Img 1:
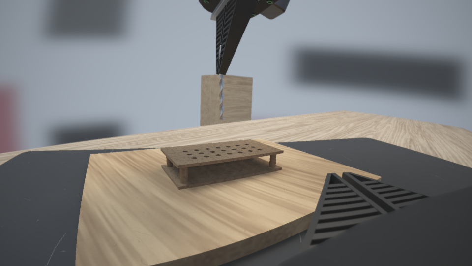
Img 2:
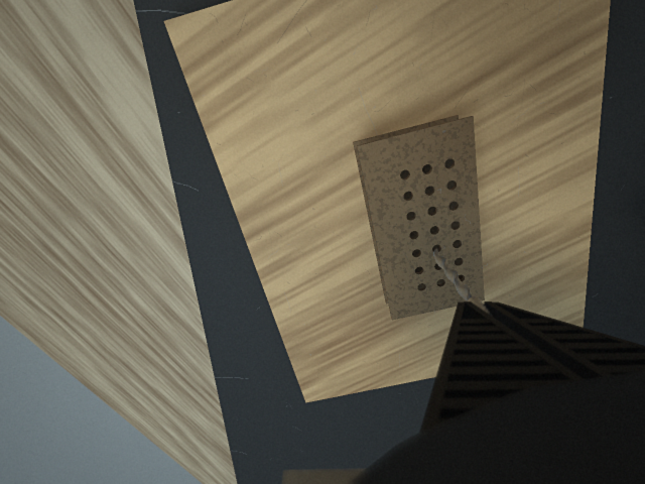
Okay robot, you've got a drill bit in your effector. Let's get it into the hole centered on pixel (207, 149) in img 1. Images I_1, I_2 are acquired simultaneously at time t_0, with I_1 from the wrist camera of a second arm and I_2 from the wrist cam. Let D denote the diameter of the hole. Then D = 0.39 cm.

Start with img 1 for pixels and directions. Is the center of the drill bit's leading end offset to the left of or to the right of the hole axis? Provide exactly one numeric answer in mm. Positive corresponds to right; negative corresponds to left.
9.9
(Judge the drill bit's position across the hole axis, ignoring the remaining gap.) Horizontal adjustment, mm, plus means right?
-9.9 mm
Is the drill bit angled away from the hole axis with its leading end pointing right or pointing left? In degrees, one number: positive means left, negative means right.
-1
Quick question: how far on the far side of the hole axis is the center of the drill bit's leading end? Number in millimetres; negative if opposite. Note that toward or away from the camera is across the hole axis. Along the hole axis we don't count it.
2.8
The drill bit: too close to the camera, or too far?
Too far
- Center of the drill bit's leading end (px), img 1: (221, 119)
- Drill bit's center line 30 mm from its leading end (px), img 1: (221, 78)
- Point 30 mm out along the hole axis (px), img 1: (208, 108)
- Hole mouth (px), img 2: (416, 253)
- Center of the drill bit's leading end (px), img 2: (436, 253)
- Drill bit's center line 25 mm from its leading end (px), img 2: (464, 291)
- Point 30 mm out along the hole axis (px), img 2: (441, 289)
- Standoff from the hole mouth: 22.1 mm
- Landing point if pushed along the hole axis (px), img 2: (418, 231)
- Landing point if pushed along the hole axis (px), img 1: (220, 148)
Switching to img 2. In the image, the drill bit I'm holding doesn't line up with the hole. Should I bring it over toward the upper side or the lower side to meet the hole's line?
lower
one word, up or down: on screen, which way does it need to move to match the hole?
down
